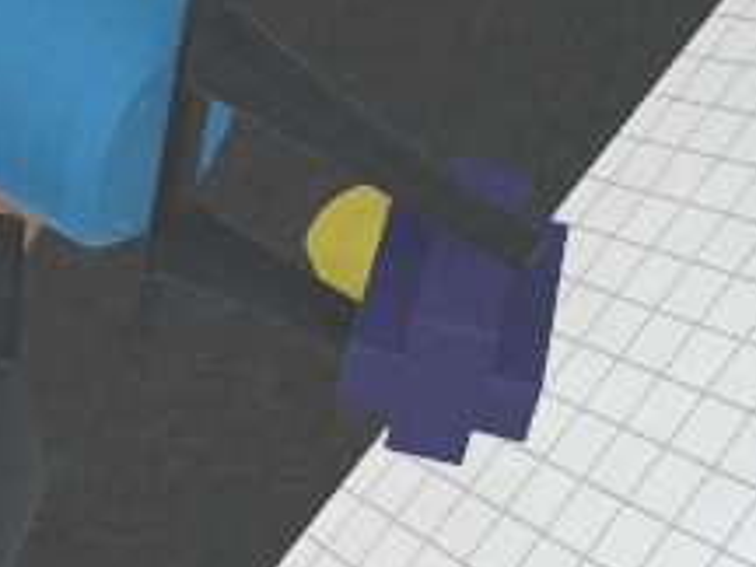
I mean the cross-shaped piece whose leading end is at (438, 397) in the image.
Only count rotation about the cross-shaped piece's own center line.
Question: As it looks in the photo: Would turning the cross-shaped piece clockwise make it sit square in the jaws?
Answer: yes

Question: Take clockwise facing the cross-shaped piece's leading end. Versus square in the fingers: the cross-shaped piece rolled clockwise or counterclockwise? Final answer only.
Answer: counterclockwise

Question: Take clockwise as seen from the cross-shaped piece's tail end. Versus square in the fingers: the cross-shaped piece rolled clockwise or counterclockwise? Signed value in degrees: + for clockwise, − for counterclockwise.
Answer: 5
